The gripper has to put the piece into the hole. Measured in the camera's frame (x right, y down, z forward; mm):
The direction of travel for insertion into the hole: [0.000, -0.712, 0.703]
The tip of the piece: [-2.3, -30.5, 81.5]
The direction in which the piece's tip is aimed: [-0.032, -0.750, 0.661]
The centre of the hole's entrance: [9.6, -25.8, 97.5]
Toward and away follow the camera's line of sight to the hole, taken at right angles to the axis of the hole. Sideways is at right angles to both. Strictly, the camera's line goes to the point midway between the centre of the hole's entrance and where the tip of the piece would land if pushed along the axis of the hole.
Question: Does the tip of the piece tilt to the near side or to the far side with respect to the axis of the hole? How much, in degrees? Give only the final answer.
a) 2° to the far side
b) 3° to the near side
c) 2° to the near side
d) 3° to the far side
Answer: b
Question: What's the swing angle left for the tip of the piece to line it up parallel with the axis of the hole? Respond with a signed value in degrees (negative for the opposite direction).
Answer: -2
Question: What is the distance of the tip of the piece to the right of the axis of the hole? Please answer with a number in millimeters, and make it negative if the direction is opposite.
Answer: -11
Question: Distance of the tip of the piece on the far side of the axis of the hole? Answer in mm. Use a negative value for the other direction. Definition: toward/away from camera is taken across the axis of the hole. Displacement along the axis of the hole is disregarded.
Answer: -16
